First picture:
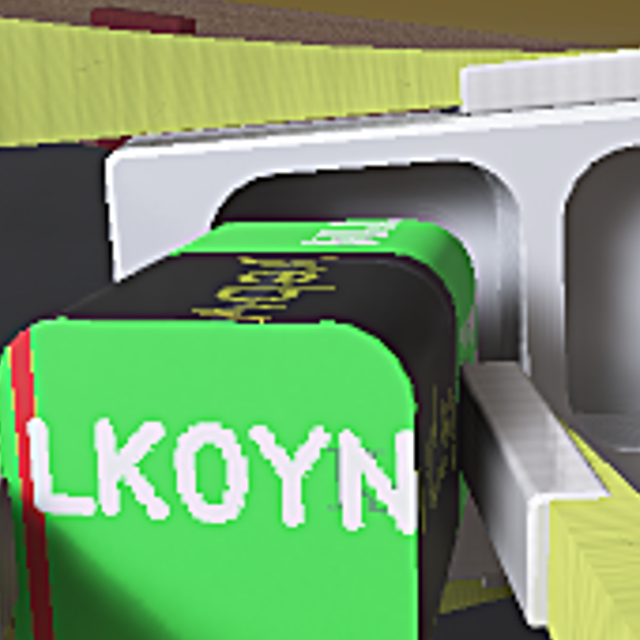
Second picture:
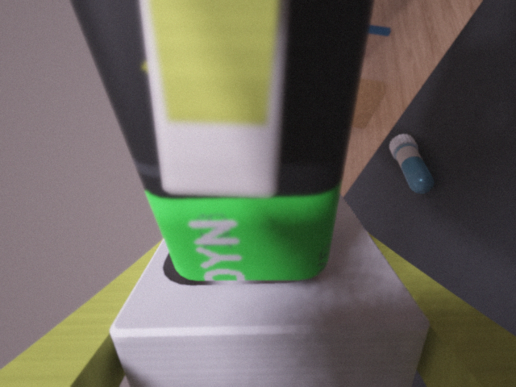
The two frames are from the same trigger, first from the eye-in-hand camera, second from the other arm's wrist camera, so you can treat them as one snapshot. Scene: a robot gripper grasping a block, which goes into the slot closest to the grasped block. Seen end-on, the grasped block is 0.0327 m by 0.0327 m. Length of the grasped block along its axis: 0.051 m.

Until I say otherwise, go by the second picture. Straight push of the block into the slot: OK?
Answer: Not yet. Tilt the block's tail end 15° further from the camera, pivoting on its tip. Move the block 2.3 mm to the left and 5.6 mm further from the camera. Then push it straight in.
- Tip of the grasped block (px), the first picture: x=330, y=363
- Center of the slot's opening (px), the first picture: x=369, y=322
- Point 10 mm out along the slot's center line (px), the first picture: x=378, y=342
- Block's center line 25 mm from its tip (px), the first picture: x=279, y=429
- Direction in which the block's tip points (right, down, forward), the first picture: [0.27, -0.20, 0.94]
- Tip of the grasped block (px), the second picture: x=252, y=221
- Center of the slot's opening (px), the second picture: x=244, y=236
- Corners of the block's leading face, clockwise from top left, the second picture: x=199, y=183, x=311, y=180, x=333, y=280, x=166, y=281
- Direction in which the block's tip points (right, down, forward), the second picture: [0.05, 0.78, 0.62]
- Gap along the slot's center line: 7.4 mm
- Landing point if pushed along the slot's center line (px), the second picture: x=253, y=247
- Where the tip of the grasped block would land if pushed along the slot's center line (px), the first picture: x=325, y=348
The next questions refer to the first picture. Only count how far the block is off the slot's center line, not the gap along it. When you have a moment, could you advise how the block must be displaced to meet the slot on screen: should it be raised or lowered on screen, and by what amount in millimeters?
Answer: Raised, 3.1 mm
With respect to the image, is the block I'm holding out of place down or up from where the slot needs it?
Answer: down
